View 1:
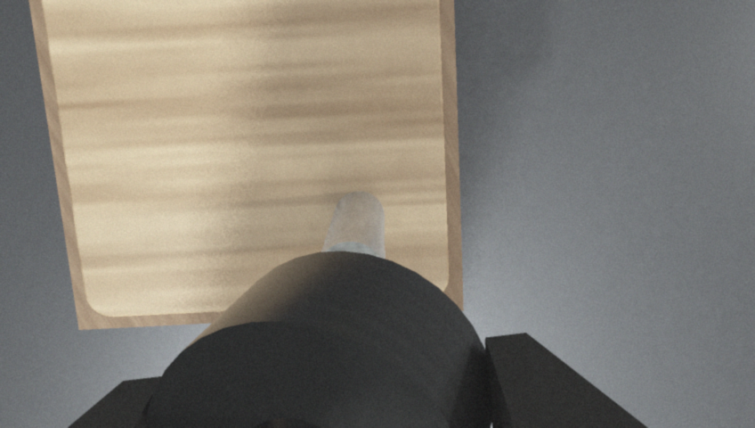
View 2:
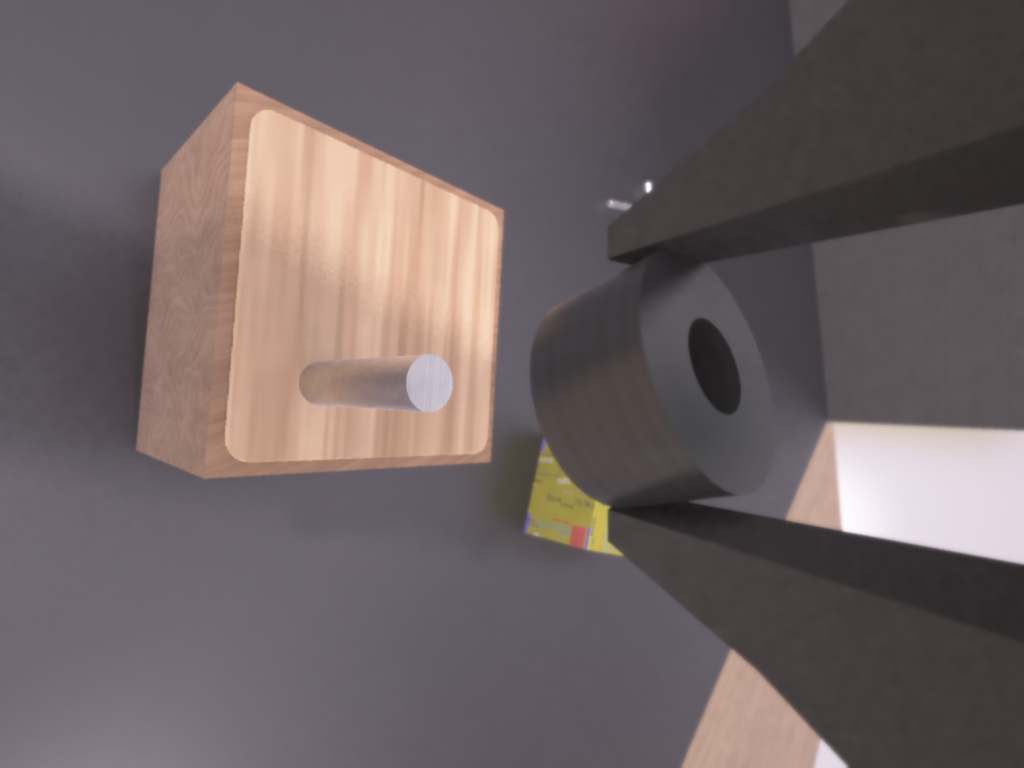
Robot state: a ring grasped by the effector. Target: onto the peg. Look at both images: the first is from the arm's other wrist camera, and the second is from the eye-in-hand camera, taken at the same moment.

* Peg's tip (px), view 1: (350, 275)
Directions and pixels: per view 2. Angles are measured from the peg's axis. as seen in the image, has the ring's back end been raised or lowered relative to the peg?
it's been raised.
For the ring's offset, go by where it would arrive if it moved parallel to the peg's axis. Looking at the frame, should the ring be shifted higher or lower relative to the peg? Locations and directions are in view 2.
Higher
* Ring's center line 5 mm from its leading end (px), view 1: (342, 402)
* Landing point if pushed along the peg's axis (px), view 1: (364, 273)
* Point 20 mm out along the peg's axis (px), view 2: (491, 383)
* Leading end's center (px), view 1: (354, 380)
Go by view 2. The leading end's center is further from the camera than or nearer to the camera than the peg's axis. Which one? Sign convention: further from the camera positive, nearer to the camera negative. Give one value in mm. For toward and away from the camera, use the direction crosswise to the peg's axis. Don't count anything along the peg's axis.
+0.2
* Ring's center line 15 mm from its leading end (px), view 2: (688, 373)
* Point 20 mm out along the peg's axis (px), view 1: (344, 311)
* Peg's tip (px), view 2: (430, 383)
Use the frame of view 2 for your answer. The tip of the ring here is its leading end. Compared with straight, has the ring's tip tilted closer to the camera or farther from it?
Farther from the camera.
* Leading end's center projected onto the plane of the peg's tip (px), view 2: (430, 395)
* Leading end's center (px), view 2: (606, 399)
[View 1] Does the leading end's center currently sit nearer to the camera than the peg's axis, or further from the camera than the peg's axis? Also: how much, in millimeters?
Nearer, 0.8 mm
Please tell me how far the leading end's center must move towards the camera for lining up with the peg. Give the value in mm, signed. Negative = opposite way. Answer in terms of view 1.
-0.8
